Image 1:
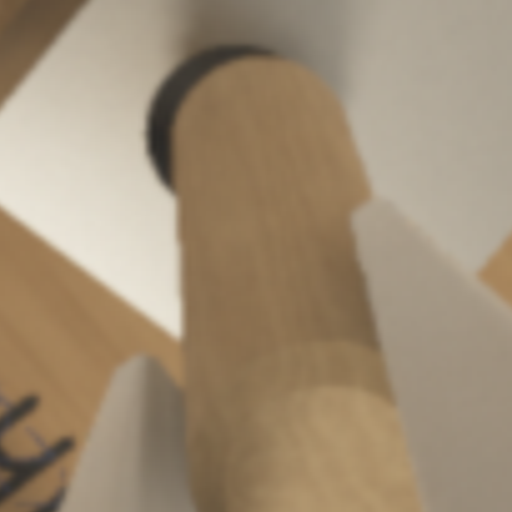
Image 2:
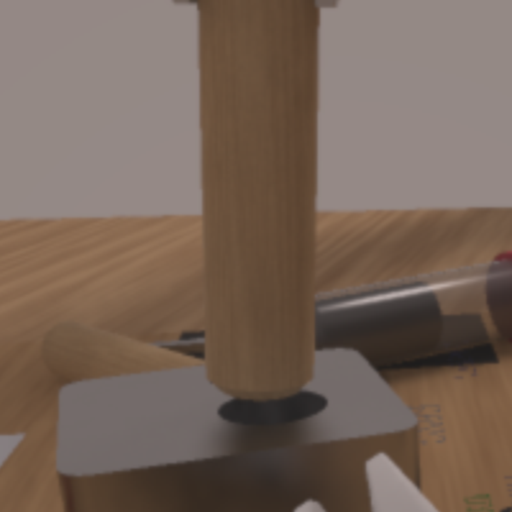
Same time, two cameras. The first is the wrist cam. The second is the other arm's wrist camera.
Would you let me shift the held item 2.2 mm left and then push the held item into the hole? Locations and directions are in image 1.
No. Tilt the held item's tail end 4.4° right and 3.0° up in the image, pivoting on its tip. Then make that move, and guide it straight in.
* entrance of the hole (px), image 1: (233, 132)
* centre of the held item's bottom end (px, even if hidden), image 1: (260, 138)
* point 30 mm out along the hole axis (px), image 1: (277, 215)
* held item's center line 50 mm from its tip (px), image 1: (298, 334)
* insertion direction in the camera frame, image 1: [-0.12, -0.27, 0.95]
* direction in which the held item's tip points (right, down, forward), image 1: [-0.04, -0.32, 0.95]
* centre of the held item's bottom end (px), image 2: (259, 387)
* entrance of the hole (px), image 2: (272, 406)
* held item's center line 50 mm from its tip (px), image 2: (258, 35)
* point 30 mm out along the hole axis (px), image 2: (253, 206)
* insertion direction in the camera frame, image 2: [0.07, 0.93, 0.36]
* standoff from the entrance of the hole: 2.8 mm
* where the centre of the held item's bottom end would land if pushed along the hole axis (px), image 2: (261, 404)
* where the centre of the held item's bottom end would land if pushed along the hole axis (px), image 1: (256, 131)

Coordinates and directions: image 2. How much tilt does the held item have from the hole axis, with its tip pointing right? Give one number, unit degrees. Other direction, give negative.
-5.2

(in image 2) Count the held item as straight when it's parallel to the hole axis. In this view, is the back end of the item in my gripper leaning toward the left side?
No
